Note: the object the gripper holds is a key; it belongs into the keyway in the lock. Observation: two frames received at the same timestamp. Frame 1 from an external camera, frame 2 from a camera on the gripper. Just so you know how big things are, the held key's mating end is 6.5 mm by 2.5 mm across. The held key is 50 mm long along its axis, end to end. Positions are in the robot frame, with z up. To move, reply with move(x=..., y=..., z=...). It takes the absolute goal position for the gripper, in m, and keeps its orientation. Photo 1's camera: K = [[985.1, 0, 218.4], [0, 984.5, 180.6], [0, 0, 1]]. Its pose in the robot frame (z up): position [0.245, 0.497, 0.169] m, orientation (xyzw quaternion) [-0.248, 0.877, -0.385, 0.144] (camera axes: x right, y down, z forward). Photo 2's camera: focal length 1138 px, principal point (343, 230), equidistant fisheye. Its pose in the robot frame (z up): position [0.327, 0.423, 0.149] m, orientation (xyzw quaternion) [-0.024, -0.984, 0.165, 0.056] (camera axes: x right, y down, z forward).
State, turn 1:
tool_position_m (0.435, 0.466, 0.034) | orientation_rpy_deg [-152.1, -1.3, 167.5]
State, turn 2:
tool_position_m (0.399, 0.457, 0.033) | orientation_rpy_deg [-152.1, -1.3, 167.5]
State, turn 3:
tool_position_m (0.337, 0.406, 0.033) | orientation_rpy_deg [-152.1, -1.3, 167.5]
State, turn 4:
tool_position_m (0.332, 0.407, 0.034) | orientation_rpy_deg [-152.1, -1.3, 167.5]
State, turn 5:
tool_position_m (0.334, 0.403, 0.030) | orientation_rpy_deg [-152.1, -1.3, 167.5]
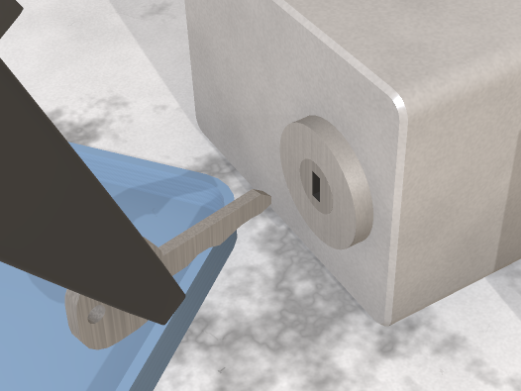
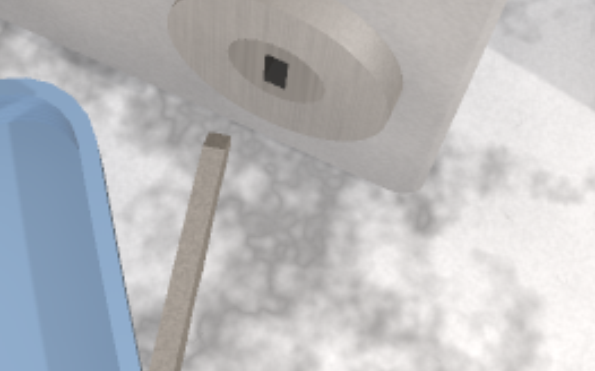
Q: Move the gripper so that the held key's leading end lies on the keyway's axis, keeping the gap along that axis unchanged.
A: move(x=0.332, y=0.404, z=0.029)
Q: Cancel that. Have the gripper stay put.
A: move(x=0.334, y=0.403, z=0.030)
